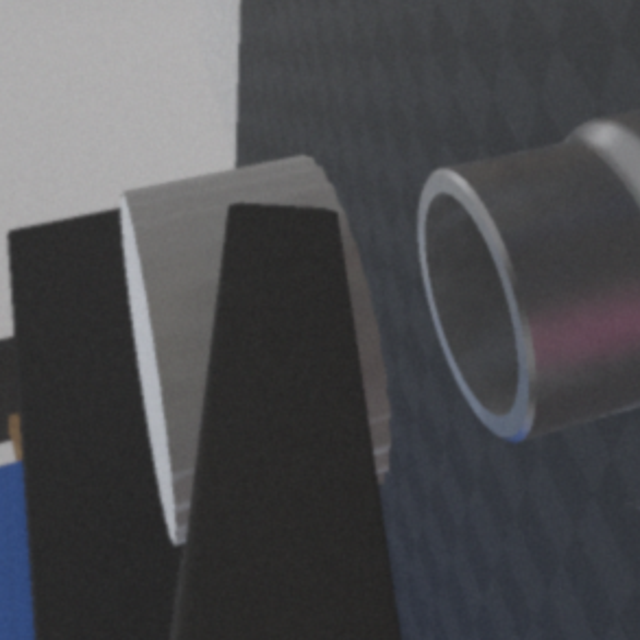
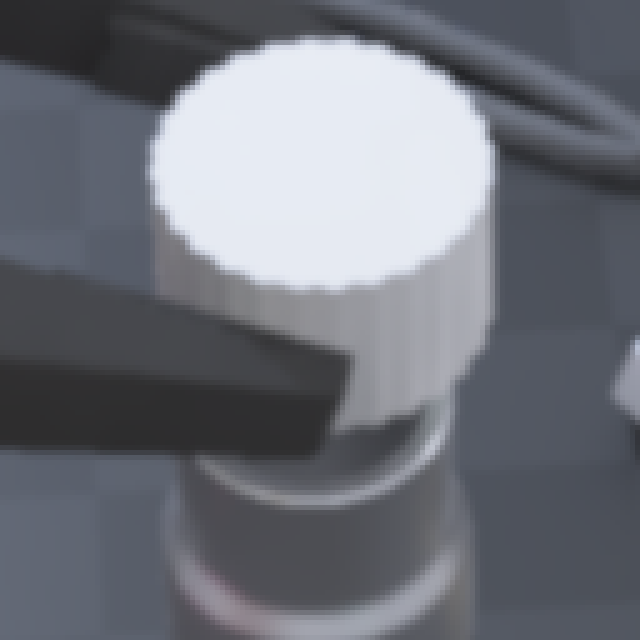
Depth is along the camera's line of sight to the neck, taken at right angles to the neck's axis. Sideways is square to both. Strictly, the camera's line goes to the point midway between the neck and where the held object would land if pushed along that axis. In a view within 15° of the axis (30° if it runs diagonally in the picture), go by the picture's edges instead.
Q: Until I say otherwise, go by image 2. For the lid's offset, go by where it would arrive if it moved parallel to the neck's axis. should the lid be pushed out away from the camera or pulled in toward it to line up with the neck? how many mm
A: pushed out away from the camera, 1.8 mm

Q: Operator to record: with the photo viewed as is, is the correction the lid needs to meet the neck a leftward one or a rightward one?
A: Leftward

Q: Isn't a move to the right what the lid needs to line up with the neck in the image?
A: No
